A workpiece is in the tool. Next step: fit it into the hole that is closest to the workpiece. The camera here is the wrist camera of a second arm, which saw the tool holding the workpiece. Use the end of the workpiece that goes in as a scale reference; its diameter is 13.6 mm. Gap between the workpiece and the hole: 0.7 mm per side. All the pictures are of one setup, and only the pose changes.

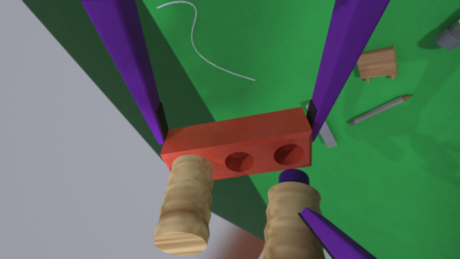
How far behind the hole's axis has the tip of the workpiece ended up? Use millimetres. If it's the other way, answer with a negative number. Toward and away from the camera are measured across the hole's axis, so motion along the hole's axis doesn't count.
4.1
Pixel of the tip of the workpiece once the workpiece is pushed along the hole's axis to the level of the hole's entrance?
(289, 160)

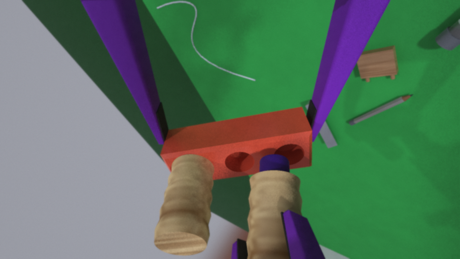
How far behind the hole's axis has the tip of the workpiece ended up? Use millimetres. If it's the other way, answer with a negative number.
-3.3
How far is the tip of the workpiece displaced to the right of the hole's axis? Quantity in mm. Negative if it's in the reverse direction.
-7.4
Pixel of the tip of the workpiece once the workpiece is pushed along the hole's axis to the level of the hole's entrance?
(272, 153)
